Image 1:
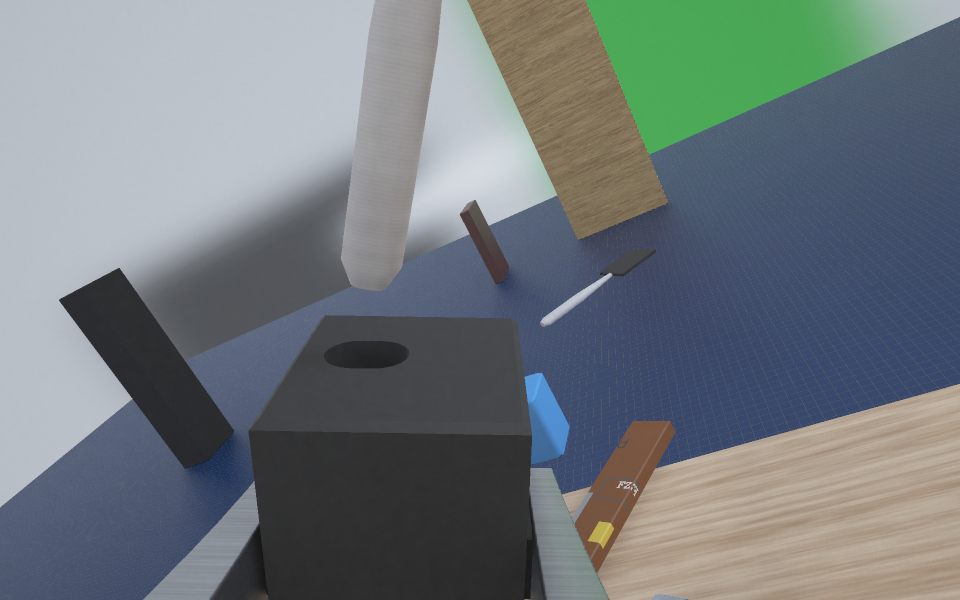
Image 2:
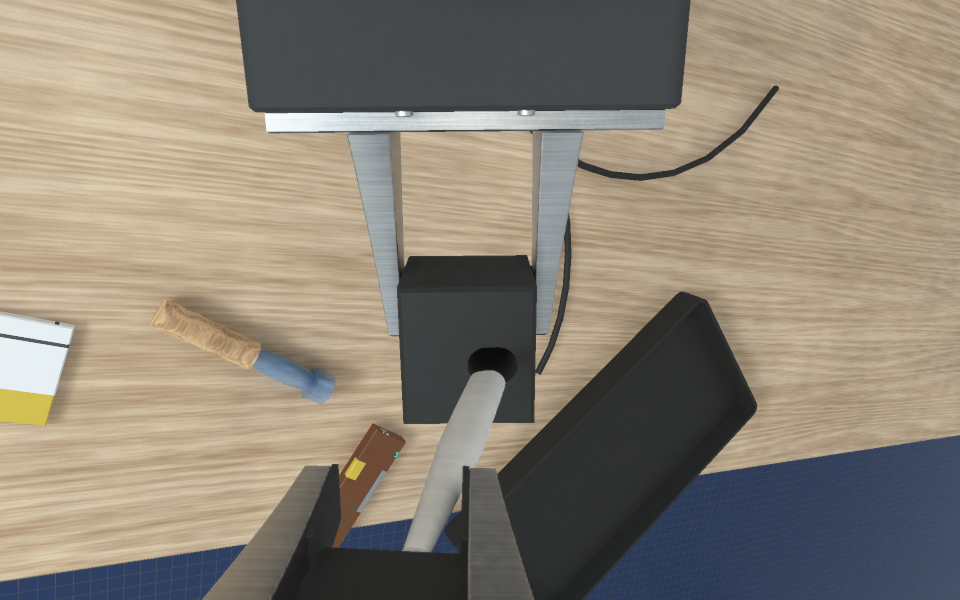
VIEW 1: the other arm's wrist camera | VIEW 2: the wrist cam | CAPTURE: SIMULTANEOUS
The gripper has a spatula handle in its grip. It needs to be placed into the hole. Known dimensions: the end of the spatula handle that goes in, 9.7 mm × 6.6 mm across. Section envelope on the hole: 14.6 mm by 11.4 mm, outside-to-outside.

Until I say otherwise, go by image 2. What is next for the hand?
Tilt the spatula handle's back end 10° to the right and 3° further from the camera, pivoting on its leading end. Roll it 4° clockwise, as seen from its back end. Move the spatula handle 2.4 mm further from the camera. Then slide it straight in.
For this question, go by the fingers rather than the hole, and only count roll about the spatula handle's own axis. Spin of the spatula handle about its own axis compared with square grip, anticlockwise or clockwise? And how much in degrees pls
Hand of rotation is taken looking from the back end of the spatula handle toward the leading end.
Anticlockwise, 5°
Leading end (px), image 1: (368, 285)
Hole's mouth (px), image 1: (367, 354)
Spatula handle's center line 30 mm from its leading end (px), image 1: (395, 94)
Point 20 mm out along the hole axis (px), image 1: (361, 240)
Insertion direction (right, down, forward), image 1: [-0.01, 0.94, 0.34]
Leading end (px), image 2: (489, 377)
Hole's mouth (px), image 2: (492, 365)
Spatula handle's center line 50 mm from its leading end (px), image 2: (449, 472)
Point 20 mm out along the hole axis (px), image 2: (494, 396)
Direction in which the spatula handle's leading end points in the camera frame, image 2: [0.17, -0.26, 0.95]
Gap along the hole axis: 13.2 mm
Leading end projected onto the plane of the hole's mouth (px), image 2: (488, 358)
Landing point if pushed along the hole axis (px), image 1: (371, 359)
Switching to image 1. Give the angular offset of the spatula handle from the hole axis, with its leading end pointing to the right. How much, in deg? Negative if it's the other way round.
-10
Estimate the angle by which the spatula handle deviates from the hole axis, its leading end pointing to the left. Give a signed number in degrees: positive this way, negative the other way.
10
